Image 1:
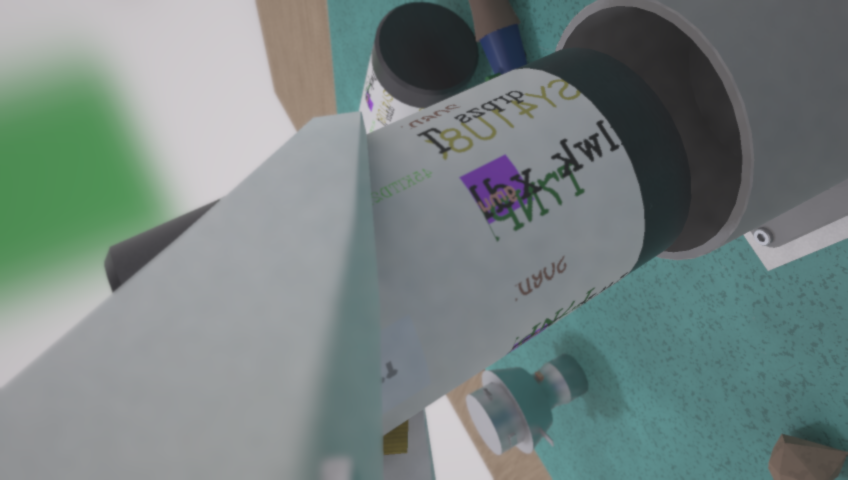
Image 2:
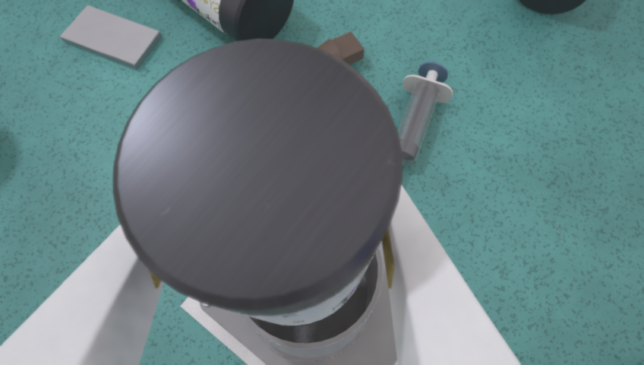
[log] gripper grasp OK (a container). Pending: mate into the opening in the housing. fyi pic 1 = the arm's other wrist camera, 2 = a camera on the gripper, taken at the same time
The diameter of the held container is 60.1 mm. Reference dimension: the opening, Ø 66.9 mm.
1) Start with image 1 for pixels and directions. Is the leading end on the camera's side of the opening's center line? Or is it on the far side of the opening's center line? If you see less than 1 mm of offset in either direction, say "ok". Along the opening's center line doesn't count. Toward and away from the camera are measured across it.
Far side
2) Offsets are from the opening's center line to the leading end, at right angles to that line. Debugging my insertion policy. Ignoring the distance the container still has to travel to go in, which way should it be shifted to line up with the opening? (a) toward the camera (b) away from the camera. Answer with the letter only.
a
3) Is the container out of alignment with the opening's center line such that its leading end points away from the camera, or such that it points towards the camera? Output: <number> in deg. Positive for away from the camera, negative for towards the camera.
4
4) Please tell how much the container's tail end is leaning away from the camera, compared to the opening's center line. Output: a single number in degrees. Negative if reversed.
-4
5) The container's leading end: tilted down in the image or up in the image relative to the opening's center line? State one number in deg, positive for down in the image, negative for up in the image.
-4
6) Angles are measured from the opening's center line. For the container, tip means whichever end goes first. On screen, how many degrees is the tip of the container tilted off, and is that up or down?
4°, up
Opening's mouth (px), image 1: x=631, y=136
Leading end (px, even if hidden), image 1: x=598, y=156
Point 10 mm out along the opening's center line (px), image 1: x=602, y=149
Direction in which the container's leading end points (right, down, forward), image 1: [0.82, -0.44, 0.36]
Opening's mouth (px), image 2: x=305, y=266
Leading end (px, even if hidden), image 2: x=296, y=256
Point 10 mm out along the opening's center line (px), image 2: x=304, y=261
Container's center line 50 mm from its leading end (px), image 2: x=286, y=231
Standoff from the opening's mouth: 8.6 mm
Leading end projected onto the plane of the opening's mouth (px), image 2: x=297, y=261
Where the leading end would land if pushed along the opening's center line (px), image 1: x=623, y=145
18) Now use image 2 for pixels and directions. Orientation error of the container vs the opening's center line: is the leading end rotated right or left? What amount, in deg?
Right, 1°
